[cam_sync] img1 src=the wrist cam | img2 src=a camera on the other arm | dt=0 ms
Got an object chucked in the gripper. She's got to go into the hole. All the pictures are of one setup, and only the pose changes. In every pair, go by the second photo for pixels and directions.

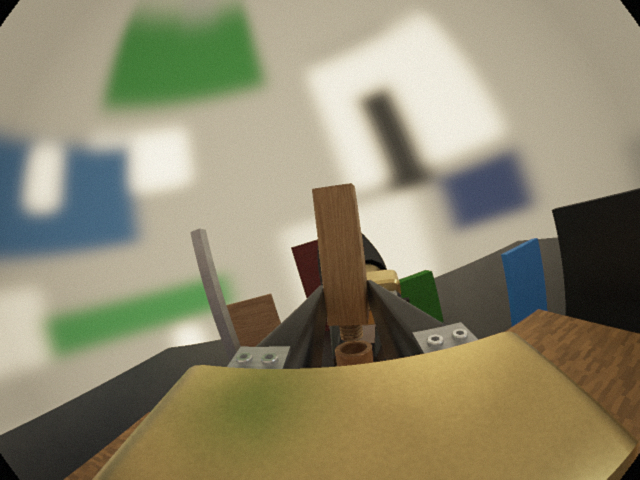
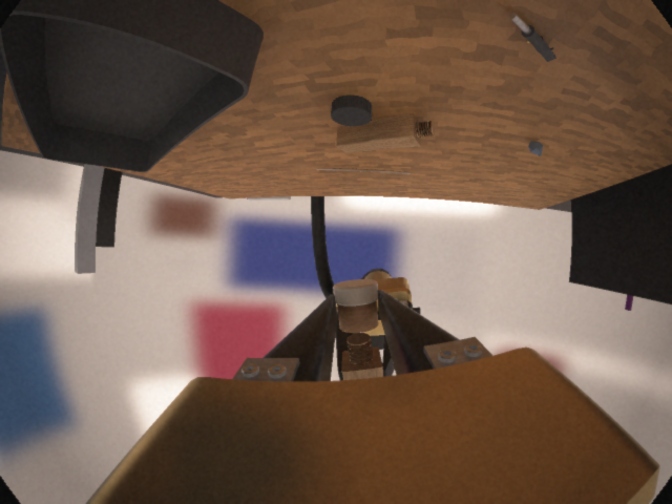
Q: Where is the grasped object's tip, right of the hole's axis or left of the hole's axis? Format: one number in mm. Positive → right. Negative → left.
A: -1.0
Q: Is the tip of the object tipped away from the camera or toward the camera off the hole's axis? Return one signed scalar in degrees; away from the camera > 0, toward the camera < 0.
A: -7.0
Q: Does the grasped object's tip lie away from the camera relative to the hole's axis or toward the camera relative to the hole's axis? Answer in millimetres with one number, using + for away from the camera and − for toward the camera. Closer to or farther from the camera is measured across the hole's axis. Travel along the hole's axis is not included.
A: -4.8
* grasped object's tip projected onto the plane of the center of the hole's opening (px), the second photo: [357, 328]
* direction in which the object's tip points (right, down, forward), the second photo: [-0.15, -0.98, -0.15]

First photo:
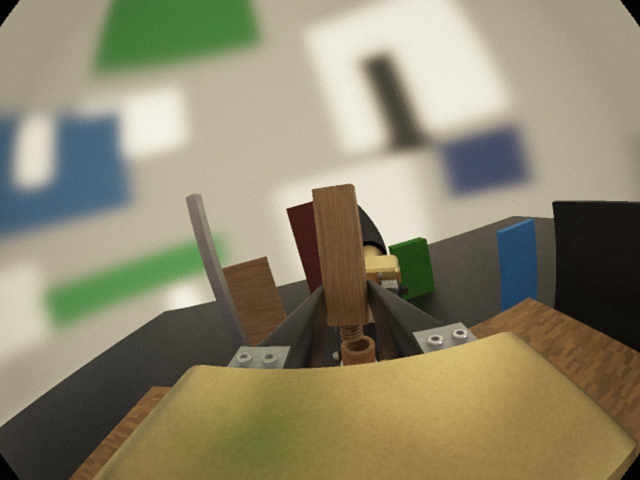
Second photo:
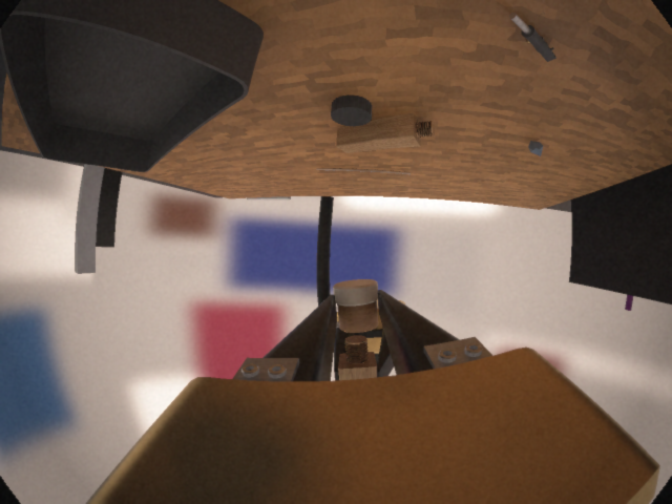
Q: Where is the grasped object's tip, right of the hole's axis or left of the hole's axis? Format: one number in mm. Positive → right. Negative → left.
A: -2.8
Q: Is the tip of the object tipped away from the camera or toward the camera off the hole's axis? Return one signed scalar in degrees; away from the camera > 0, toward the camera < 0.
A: +1.5
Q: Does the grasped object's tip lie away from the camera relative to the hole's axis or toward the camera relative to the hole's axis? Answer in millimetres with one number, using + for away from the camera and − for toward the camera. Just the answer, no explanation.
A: +7.1
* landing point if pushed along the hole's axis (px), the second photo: [354, 323]
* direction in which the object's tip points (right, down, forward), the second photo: [-0.08, -1.00, -0.01]

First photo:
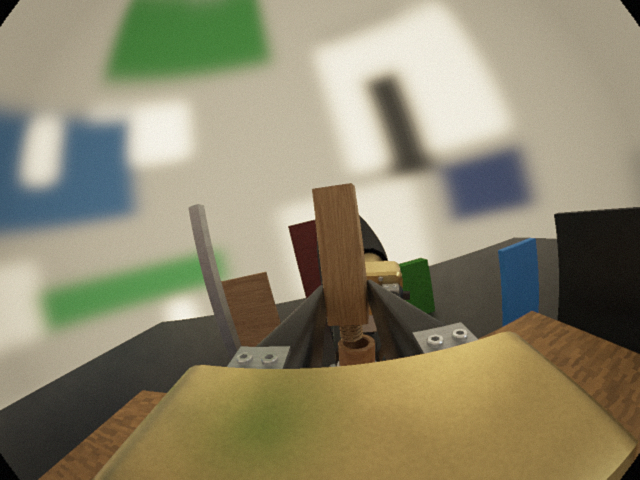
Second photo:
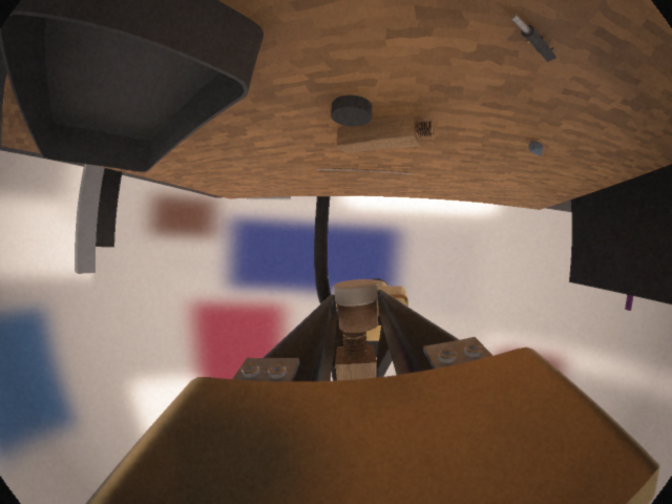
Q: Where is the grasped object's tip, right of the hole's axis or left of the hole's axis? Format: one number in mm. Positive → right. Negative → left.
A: -3.4
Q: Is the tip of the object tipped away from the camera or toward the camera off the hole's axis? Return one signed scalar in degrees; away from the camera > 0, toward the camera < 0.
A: -3.1
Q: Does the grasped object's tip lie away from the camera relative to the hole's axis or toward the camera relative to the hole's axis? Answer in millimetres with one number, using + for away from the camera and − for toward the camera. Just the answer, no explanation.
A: -1.9
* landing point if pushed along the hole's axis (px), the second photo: [353, 327]
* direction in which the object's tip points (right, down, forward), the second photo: [-0.07, -0.99, -0.09]

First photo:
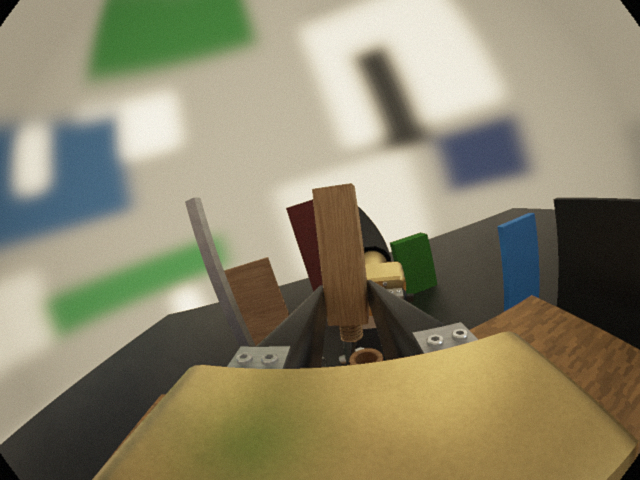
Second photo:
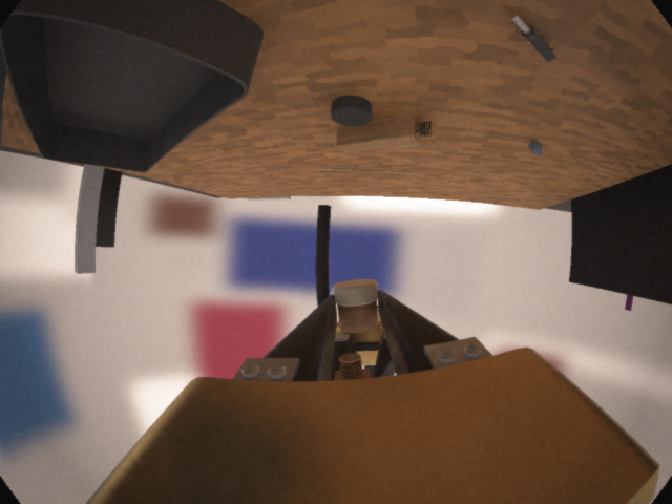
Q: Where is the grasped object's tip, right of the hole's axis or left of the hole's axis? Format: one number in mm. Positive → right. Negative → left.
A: -7.9
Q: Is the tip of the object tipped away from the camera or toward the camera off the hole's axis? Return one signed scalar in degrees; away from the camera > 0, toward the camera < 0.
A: +3.2
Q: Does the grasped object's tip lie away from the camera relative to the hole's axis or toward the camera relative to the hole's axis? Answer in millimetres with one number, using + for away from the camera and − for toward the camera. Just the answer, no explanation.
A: +6.0
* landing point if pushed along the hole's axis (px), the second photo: [346, 324]
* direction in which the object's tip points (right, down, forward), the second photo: [-0.10, -0.99, 0.02]

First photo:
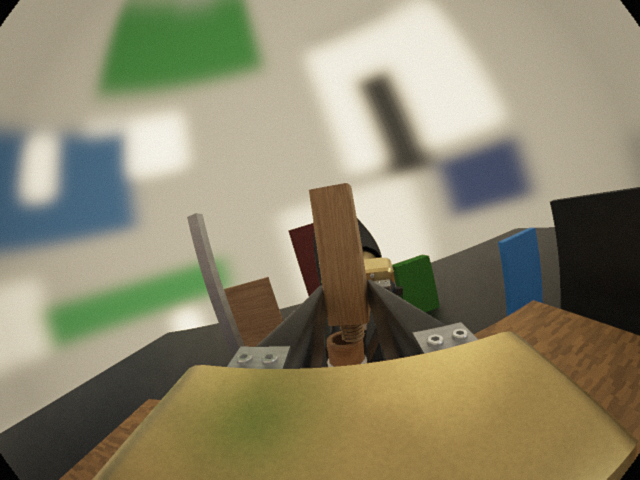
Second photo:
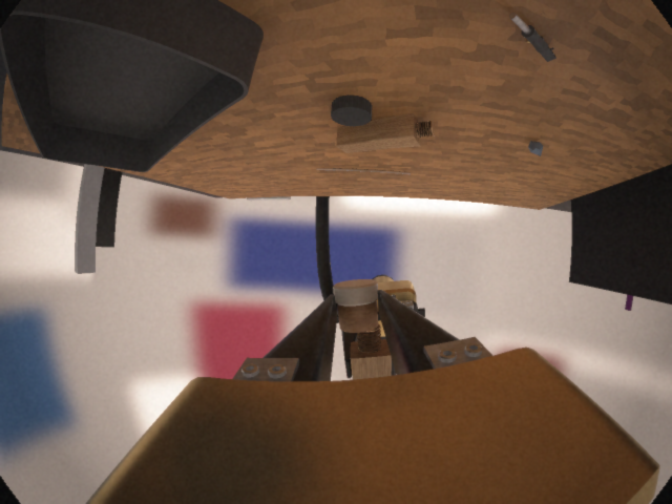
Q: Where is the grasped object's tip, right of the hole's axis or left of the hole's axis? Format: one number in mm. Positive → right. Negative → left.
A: +6.1
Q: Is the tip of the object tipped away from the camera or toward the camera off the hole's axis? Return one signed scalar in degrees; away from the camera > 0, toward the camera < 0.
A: -1.6
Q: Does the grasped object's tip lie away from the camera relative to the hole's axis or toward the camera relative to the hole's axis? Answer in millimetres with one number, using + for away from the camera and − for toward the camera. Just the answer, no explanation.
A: -0.7
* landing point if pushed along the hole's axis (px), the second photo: [368, 325]
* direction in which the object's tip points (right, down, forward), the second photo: [-0.09, -0.99, -0.06]
